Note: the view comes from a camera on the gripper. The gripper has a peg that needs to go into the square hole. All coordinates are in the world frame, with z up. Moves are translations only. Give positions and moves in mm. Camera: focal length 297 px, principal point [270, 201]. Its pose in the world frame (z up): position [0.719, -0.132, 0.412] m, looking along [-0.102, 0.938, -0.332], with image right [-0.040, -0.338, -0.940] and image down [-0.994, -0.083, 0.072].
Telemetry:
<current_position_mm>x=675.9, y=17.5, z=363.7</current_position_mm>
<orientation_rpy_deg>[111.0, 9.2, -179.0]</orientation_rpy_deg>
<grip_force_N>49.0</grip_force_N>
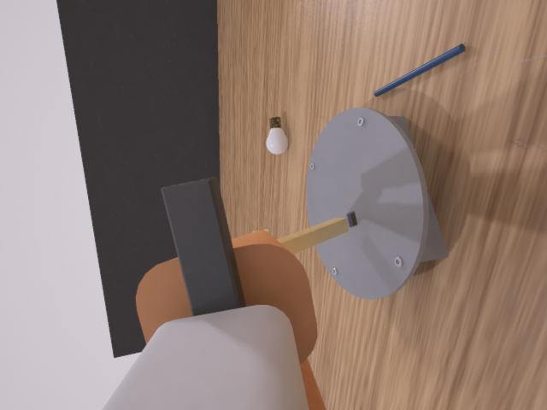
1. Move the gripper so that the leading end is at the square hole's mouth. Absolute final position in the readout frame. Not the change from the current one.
x=678.3, y=18.2, z=356.6
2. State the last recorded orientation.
[111.0, 9.2, -179.0]
